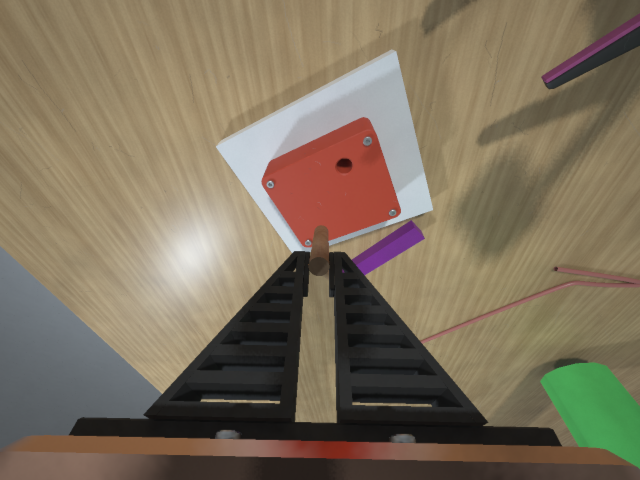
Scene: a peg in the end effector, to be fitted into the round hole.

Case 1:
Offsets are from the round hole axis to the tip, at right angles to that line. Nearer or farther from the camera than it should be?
farther
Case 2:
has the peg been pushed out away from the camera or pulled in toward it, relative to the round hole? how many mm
pushed out away from the camera, 26 mm
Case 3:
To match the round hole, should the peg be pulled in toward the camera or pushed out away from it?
Pulled in
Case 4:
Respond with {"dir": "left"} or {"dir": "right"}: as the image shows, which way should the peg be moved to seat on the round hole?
{"dir": "right"}
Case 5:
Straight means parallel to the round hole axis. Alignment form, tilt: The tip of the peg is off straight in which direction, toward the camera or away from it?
The tip is off straight by 22° away from the camera.
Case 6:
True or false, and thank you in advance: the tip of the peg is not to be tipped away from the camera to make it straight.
True
